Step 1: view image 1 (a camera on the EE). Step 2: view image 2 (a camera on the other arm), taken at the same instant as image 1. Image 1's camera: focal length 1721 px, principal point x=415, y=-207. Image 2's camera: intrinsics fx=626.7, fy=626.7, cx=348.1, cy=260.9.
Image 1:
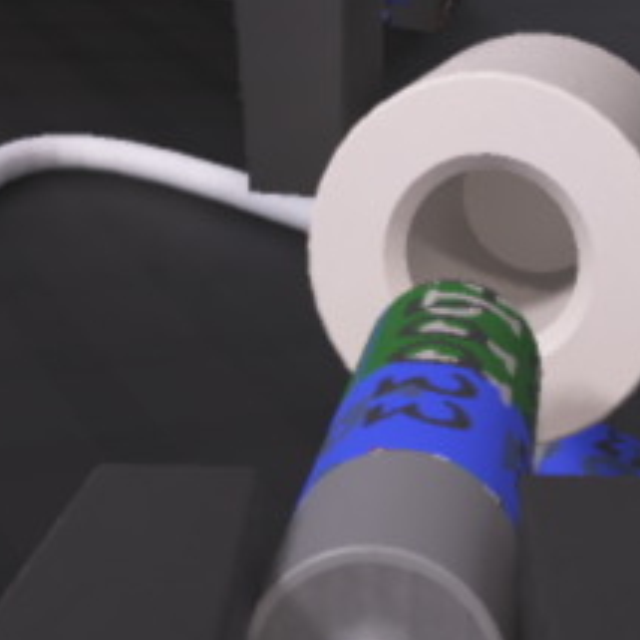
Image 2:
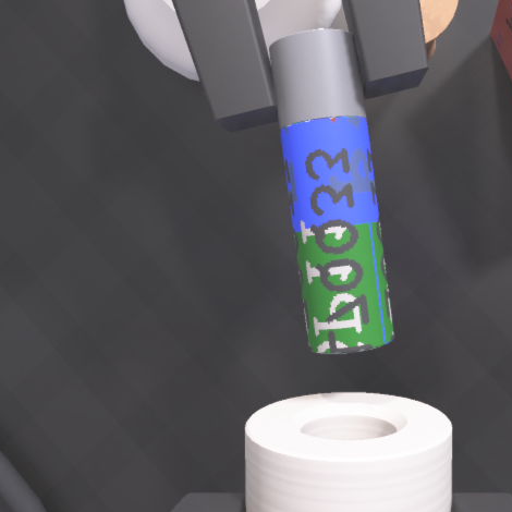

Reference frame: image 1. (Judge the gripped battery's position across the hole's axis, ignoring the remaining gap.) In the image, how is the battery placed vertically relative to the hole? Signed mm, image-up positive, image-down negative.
-5.8 mm
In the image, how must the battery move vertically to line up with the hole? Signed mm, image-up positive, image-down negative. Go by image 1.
+5.8 mm
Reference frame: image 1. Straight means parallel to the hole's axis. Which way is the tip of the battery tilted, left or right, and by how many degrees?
Left, 7 degrees
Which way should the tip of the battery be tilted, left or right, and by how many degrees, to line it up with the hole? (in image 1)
Right, 7 degrees
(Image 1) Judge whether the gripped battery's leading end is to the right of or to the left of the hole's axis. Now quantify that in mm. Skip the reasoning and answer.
0.7 mm left
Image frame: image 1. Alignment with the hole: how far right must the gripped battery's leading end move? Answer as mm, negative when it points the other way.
0.7
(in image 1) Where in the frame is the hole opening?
x=487, y=261
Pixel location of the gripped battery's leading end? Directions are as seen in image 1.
x=453, y=367
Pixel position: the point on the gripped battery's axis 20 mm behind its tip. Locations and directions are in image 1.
x=429, y=463
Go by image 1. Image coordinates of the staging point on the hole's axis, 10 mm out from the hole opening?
x=464, y=292
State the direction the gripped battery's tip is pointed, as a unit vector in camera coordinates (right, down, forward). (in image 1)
[0.10, 0.00, 0.99]
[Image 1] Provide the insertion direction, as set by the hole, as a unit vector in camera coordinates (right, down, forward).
[0.23, 0.01, 0.97]
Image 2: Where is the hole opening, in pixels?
x=348, y=419
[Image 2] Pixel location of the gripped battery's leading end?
x=352, y=344
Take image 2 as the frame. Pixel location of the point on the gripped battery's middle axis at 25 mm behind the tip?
x=332, y=195
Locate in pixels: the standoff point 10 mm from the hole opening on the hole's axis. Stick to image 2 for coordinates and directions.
x=348, y=357
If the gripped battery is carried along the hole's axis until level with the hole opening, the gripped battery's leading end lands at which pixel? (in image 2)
x=351, y=408
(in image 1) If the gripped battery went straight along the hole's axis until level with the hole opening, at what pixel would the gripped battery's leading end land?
x=479, y=328
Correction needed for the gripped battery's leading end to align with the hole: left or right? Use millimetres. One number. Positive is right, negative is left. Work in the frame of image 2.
-0.6
